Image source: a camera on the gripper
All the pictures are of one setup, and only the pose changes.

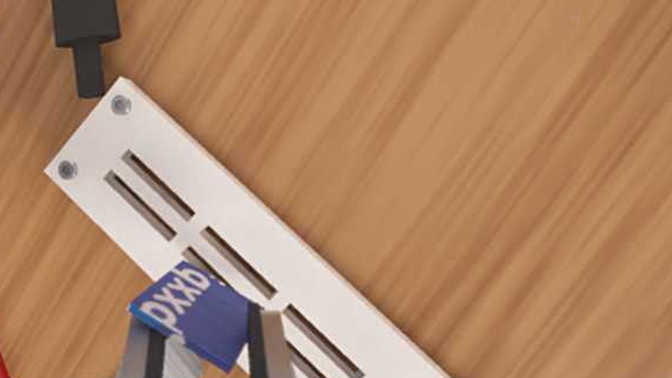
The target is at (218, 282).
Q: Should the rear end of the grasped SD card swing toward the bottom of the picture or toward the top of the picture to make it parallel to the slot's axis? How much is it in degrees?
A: 5° up
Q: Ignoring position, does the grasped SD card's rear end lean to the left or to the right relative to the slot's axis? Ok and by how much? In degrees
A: 4° left
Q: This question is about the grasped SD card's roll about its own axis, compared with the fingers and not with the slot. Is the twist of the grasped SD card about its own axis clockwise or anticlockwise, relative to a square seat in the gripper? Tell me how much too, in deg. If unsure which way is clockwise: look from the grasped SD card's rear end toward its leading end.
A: 26° clockwise
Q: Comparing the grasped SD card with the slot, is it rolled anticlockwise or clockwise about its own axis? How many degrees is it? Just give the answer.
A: 15° anticlockwise
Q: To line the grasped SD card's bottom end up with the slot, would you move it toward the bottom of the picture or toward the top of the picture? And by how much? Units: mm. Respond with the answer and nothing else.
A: 1 mm down
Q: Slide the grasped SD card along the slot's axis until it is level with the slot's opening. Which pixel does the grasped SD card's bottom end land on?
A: (226, 280)

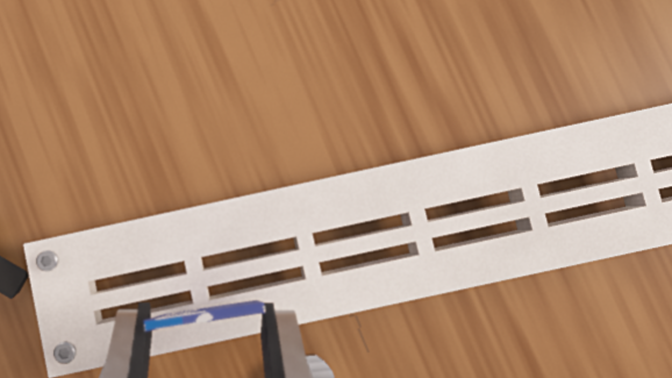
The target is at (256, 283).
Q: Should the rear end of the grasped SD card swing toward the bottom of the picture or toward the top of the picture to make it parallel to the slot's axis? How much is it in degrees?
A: 8° down
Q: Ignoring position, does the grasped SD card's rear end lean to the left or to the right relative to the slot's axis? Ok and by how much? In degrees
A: 1° left
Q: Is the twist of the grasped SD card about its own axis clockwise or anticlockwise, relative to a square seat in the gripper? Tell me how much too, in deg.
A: 9° anticlockwise
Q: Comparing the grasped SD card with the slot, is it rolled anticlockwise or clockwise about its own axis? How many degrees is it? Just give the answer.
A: 3° clockwise
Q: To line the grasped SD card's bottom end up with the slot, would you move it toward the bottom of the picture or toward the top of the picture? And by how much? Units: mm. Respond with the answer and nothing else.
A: 7 mm up
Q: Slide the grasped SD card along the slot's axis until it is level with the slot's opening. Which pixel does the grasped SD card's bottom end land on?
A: (210, 310)
